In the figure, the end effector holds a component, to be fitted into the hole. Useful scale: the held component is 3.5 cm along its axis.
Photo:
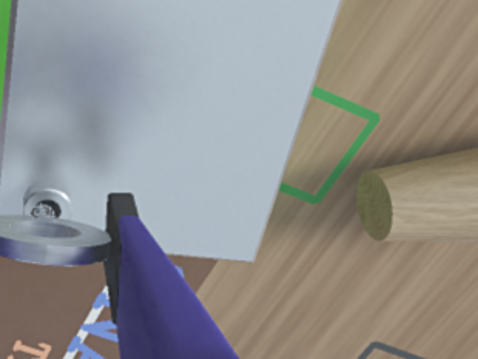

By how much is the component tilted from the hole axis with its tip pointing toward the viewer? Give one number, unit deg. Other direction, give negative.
-21
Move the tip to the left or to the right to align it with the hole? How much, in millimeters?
1.3 mm right
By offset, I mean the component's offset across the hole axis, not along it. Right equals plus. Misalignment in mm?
-1.3 mm
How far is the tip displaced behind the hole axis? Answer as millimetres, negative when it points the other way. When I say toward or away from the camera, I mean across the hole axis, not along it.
-0.6
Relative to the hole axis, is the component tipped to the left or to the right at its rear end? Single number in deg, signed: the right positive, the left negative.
1
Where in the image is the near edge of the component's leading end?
(41, 204)
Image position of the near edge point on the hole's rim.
(47, 199)
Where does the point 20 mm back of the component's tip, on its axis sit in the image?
(44, 236)
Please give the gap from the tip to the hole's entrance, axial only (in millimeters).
3.4
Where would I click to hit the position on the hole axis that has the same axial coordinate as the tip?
(47, 218)
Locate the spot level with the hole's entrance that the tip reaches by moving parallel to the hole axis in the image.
(42, 209)
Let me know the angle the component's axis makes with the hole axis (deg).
21
